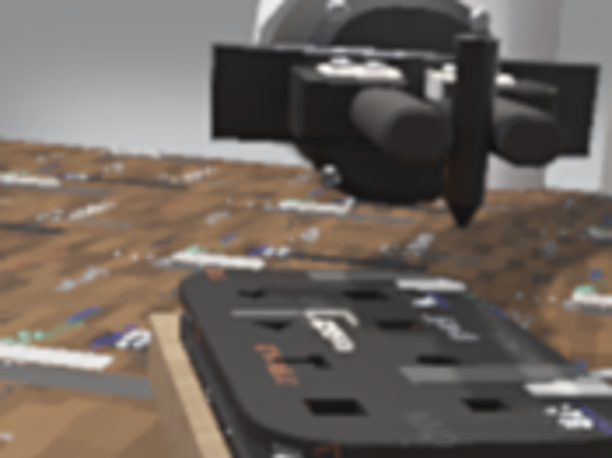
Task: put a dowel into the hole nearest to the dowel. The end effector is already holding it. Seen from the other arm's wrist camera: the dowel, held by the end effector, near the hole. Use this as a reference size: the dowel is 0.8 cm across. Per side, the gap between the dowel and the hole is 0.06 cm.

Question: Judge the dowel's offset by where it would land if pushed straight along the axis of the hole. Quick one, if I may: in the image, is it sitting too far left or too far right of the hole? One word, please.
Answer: right
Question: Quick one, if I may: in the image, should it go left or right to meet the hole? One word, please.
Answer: left
